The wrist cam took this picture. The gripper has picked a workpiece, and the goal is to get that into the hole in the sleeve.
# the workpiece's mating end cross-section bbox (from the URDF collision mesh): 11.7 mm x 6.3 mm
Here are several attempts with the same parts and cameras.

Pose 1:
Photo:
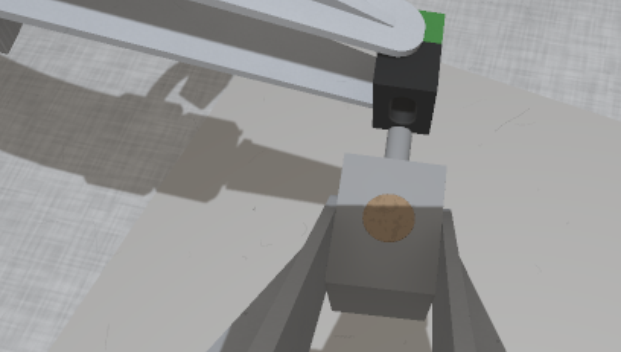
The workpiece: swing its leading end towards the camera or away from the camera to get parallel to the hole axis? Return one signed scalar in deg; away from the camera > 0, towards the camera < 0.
0.0

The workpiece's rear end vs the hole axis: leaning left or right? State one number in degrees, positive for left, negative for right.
0.0

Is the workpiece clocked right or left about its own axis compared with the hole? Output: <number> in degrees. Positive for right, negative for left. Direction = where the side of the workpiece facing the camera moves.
0.0

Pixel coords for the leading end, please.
(399, 137)

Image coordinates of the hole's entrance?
(402, 111)

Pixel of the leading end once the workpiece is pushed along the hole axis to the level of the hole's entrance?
(402, 111)

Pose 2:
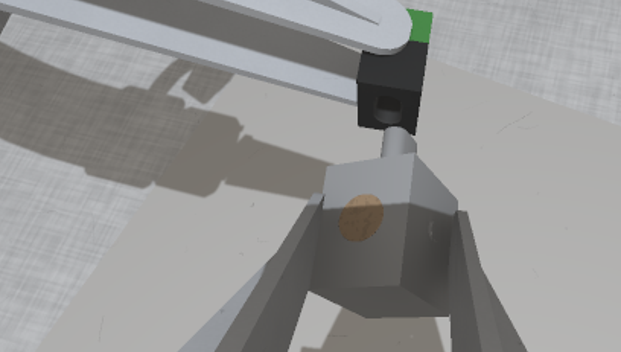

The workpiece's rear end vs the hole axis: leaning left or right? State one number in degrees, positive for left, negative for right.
-1.7

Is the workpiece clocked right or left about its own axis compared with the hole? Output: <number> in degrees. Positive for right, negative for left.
-30.5

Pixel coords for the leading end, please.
(401, 138)

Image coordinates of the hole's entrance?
(387, 110)

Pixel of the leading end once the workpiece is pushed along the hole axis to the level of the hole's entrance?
(404, 116)

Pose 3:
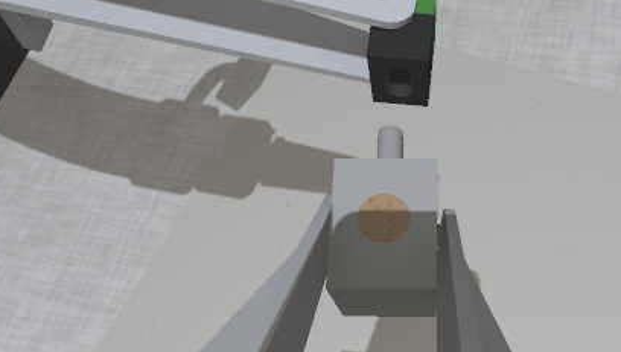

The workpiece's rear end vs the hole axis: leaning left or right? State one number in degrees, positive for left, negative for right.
-4.8

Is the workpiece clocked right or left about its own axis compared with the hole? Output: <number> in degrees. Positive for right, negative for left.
-0.9

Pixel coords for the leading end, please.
(391, 137)

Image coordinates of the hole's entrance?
(399, 82)

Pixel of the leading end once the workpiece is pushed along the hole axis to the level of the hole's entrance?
(398, 78)

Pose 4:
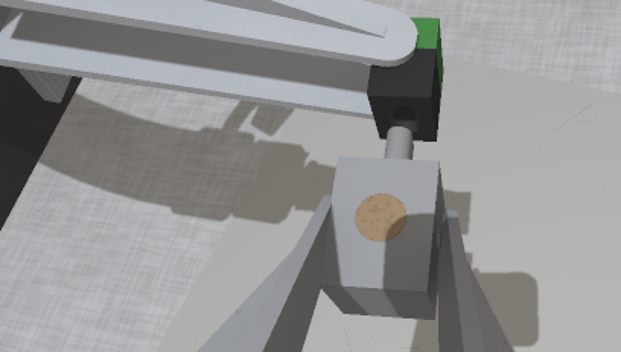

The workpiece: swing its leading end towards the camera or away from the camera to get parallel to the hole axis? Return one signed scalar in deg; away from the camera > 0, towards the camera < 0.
0.0

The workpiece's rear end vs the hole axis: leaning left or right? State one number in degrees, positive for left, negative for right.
0.0

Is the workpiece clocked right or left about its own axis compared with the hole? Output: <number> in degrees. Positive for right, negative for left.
0.0

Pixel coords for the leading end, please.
(401, 138)

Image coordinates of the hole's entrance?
(403, 120)

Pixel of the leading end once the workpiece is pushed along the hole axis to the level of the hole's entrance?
(403, 120)
